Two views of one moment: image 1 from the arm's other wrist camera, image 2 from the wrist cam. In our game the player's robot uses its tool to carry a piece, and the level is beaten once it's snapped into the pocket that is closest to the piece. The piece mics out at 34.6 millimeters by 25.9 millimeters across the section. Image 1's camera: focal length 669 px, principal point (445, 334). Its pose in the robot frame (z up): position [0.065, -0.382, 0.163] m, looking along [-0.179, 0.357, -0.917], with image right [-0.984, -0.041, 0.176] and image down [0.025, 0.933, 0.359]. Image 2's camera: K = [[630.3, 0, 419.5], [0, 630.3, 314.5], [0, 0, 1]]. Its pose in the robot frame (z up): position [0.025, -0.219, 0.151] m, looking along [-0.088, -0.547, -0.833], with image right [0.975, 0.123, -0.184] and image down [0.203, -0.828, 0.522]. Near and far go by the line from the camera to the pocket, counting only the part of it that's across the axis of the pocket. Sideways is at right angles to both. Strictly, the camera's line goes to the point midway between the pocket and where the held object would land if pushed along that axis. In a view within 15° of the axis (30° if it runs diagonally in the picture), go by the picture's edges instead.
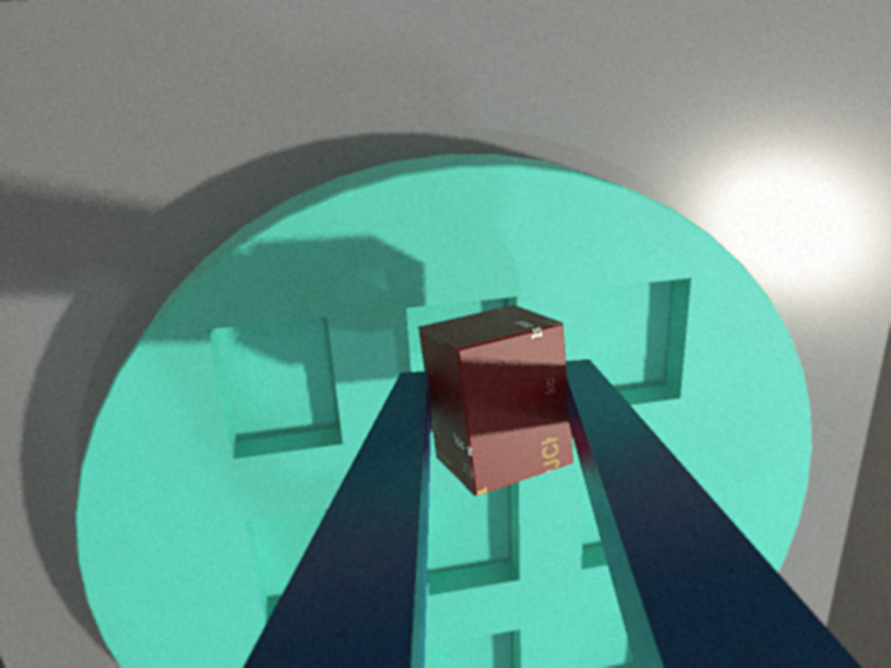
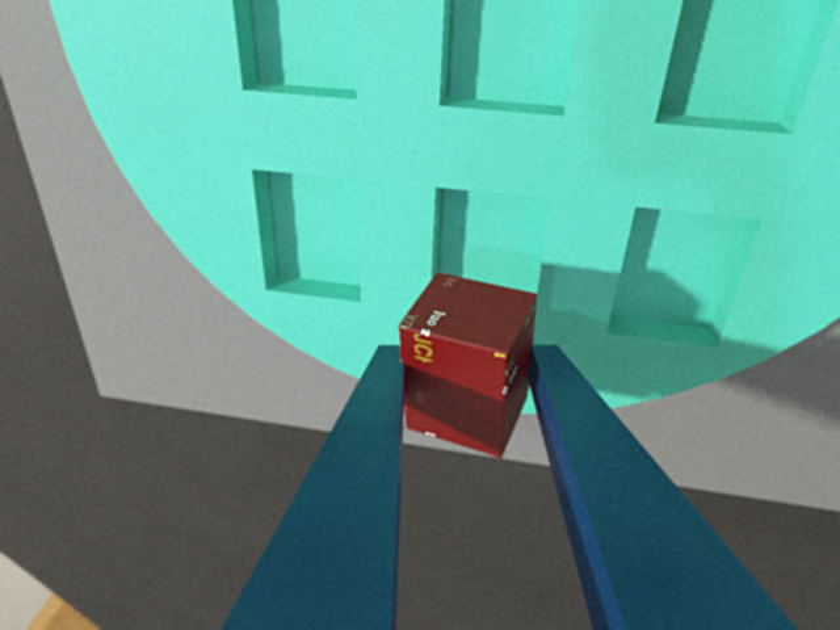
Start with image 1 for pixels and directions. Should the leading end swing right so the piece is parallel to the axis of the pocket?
Yes
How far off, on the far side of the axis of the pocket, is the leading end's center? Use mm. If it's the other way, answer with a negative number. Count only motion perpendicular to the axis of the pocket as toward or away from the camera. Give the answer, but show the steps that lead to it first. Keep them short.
Image 1: leading end at (473, 380), pocket at (465, 367)
Image 2: leading end at (484, 335), pocket at (486, 258)
Let g be the gap along the axis, d the offset away from image 1's camera, and s the offset to the right in image 1
s ≈ 0.4 mm
In image 1 it looks 4.0 mm out along the axis: 0.45 g + 0.89 d = 4.0
In image 2 it looks 19.6 mm out along the axis: 0.46 g - 0.79 d + 0.41 s = 19.6
Solving: g = 26.7 mm, d = -9.0 mm
=> -9.0
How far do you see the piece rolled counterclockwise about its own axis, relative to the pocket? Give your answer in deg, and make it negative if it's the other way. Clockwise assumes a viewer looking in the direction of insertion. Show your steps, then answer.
Across its leading end, its midline runs from (466, 316) to (480, 440)
Matched to the pocket, that would run from (468, 316) to (478, 441)
So it's rolled about 2° counterclockwise
=> 2
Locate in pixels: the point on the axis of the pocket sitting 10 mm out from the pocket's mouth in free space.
(472, 381)
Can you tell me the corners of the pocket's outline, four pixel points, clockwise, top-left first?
(406, 308), (516, 296), (518, 420), (416, 434)
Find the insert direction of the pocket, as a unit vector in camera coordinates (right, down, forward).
[-0.18, -0.36, 0.92]
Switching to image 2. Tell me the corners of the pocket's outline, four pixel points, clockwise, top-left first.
(435, 187), (551, 198), (532, 323), (429, 310)
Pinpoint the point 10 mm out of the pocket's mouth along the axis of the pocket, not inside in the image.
(482, 274)
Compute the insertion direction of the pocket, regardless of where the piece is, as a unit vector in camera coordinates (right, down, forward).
[0.18, -0.52, 0.83]
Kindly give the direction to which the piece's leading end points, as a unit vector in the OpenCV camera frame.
[0.41, -0.57, 0.71]
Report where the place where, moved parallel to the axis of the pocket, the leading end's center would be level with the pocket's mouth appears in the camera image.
(493, 285)
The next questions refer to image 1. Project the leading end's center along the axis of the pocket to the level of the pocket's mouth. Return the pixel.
(453, 341)
